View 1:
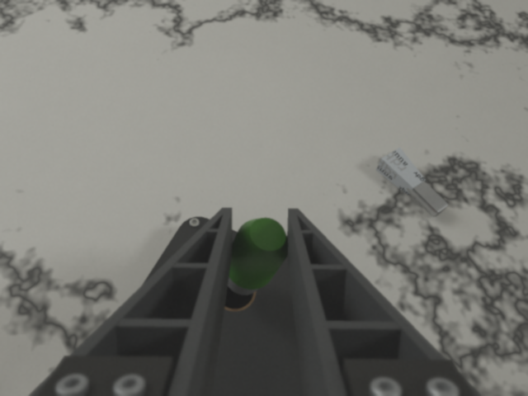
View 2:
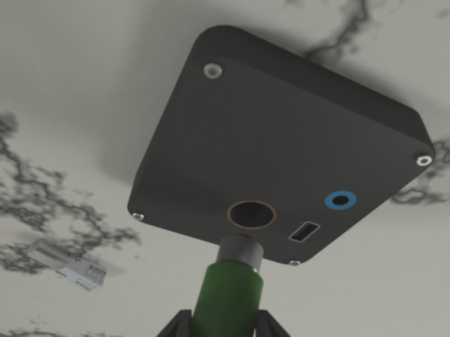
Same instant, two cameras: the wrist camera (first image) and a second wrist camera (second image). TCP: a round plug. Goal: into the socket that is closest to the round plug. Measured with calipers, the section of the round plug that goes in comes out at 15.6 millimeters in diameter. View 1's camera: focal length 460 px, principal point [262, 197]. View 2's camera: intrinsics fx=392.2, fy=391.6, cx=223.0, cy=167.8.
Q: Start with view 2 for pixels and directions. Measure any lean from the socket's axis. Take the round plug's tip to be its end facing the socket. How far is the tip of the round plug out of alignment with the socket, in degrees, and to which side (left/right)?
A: 10.3 degrees, right

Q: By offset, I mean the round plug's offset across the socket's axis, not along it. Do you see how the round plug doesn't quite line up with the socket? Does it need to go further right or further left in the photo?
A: It needs to go further right.

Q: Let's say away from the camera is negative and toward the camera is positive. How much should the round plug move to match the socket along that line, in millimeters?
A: +1.1 mm

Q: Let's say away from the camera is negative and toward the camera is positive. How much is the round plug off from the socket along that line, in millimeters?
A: -1.1 mm
